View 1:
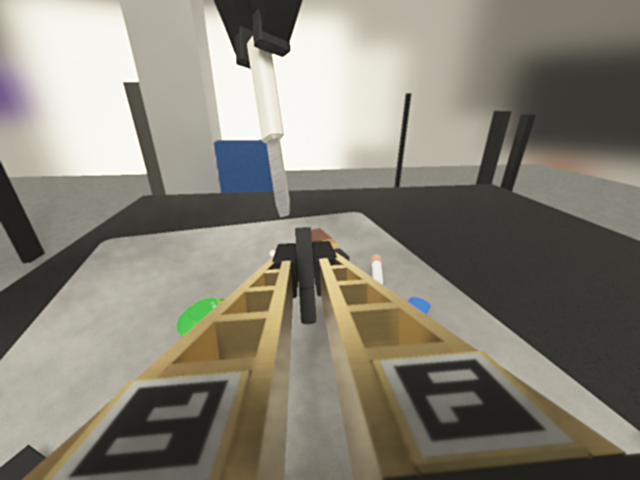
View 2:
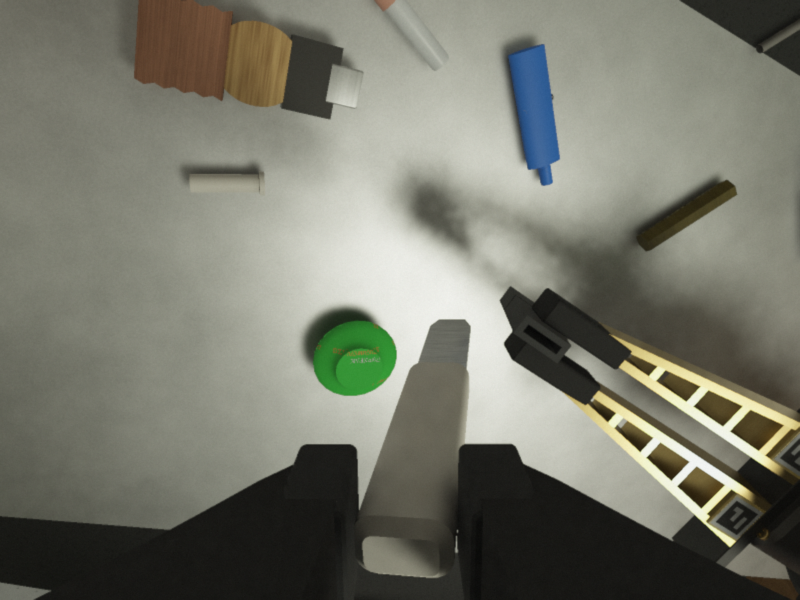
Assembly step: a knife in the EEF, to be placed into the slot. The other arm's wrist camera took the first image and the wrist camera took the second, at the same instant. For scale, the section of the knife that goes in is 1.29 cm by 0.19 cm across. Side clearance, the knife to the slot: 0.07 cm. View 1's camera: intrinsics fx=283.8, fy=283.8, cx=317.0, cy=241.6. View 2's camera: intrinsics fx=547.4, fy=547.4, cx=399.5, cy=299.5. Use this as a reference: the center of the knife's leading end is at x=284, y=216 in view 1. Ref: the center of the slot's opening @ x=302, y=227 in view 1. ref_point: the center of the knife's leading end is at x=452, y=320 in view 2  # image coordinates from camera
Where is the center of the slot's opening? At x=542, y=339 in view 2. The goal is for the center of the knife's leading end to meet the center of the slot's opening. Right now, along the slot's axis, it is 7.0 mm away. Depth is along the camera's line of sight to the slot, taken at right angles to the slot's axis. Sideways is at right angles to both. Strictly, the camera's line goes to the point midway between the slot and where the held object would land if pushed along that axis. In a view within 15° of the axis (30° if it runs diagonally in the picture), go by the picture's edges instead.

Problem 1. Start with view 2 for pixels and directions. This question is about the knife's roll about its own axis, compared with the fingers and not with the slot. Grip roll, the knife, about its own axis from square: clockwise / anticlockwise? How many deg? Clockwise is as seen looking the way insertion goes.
Anticlockwise, 2.2°

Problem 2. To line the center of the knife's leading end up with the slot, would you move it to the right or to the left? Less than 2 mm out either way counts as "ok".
Right

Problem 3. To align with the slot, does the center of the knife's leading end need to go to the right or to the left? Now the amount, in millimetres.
Right, 26 mm

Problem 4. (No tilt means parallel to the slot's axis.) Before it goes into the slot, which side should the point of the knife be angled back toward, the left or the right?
It should be angled back toward the left.

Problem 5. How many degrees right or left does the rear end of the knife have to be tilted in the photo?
5.5° right.

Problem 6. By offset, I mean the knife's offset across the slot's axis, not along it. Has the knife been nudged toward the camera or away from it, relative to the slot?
Toward it

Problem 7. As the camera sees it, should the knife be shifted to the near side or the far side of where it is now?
the far side

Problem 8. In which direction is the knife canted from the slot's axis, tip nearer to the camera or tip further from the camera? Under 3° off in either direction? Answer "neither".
neither

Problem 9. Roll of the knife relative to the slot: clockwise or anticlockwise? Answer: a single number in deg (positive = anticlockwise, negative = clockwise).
36.7

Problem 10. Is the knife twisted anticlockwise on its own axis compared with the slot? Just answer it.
Yes
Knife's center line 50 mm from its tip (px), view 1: x=272, y=134
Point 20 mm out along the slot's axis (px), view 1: x=300, y=188
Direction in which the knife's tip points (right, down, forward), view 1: [0.14, 0.99, 0.04]
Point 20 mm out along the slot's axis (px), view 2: x=554, y=359
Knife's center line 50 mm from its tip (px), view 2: x=438, y=385
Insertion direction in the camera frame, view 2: [0.07, -0.24, 0.97]
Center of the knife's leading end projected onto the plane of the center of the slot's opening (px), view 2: x=451, y=314
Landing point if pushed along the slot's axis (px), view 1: x=285, y=227

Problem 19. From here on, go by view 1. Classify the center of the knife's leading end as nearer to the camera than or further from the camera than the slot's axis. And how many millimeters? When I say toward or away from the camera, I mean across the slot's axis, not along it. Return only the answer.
Further, 31 mm

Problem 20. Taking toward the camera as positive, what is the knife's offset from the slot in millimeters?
-31 mm

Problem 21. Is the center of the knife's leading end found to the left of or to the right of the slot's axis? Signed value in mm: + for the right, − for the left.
-10

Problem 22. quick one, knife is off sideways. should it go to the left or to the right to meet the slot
to the right
